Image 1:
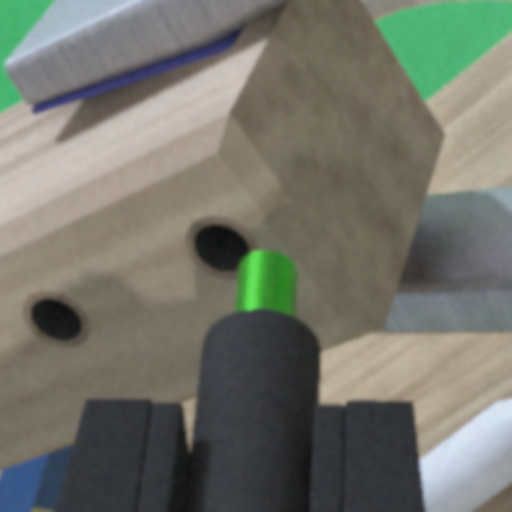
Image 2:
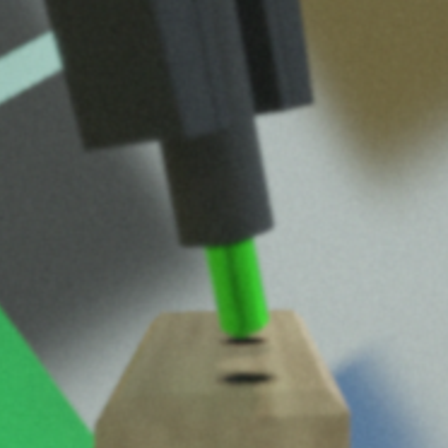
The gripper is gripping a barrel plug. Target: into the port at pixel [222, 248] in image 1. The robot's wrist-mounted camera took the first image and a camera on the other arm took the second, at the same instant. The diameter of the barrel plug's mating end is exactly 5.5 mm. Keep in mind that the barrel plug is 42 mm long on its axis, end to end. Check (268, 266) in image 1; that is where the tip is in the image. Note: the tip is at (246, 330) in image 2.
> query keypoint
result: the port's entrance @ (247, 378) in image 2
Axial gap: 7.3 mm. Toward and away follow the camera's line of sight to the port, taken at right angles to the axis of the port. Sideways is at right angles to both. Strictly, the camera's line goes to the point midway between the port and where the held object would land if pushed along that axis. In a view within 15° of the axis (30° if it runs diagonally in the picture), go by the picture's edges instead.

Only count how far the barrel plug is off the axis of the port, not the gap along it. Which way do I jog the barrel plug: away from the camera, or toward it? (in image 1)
away
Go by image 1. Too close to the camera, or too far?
Too close.
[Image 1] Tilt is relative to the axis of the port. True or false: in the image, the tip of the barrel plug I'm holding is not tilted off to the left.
False
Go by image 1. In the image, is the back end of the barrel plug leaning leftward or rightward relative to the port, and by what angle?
Rightward, 12°
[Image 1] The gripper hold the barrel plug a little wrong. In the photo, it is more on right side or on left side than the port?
Right side
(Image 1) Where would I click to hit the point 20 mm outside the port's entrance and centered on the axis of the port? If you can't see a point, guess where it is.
(159, 379)
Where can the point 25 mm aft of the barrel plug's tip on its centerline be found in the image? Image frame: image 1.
(252, 475)
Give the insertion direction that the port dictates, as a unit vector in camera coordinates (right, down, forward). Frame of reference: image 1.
[0.20, -0.67, 0.71]
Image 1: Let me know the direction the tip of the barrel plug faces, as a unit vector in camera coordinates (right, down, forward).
[0.01, -0.75, 0.66]
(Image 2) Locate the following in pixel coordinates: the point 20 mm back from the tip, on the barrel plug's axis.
(211, 152)
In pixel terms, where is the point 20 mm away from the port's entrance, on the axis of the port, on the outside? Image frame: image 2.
(246, 212)
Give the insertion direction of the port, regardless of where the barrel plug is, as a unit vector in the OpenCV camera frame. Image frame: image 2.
[0.00, 1.00, 0.04]
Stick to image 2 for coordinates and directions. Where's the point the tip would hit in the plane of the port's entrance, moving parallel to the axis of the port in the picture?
(246, 396)
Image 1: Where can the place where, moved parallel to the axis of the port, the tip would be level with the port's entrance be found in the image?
(287, 221)
